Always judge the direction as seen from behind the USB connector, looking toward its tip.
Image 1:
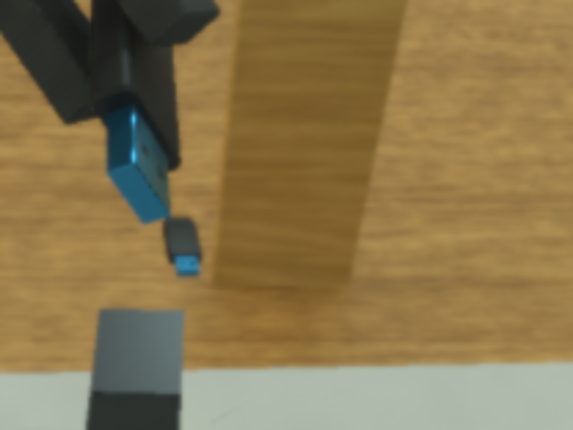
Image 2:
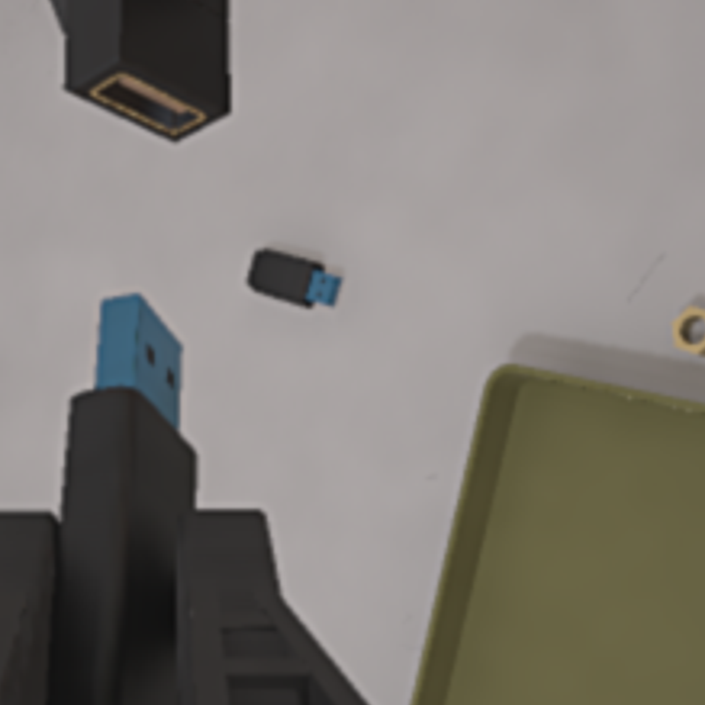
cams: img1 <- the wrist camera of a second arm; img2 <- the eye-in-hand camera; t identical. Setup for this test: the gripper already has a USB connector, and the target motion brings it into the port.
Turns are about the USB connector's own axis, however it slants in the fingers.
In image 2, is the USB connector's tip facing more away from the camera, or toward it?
away
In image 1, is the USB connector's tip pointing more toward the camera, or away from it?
toward
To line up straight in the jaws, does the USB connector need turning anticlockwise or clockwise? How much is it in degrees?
22 degrees clockwise
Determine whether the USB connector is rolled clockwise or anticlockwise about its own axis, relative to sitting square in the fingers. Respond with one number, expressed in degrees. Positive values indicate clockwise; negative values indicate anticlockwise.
-22
